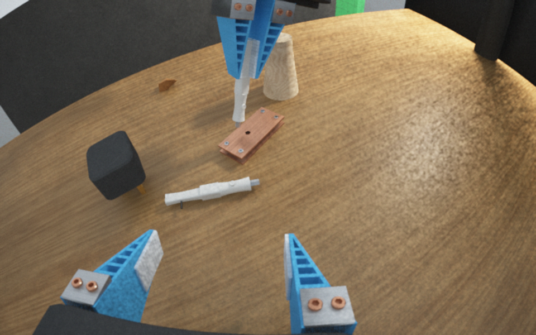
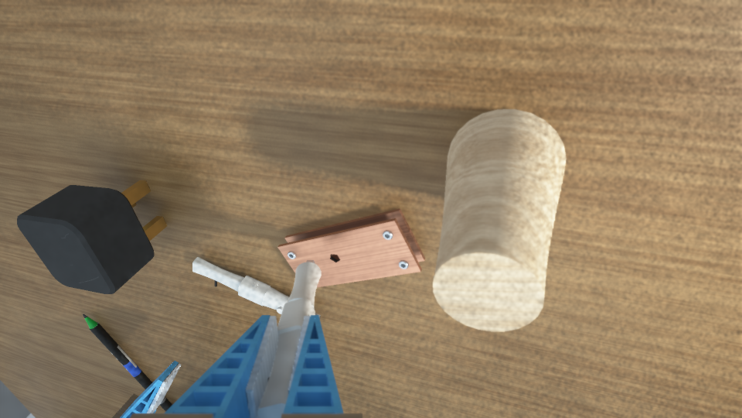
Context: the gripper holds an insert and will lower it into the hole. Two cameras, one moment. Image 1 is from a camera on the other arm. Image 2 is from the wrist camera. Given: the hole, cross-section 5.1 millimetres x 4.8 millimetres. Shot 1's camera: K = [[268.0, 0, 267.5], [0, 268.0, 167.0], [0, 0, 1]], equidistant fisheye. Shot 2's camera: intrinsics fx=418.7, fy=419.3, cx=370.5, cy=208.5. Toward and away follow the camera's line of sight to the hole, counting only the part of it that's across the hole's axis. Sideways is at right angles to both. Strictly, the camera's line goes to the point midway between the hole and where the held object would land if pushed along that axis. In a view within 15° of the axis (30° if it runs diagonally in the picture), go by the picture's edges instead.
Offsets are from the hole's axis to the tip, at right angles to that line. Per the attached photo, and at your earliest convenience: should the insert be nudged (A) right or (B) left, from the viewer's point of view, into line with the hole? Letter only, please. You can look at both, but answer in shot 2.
A

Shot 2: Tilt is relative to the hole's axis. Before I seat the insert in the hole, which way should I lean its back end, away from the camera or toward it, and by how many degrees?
Away from the camera, by 18 degrees.

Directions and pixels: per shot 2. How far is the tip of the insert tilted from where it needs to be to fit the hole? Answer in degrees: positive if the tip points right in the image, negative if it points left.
-11°

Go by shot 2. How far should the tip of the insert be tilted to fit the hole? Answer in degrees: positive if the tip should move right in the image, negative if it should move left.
+11°
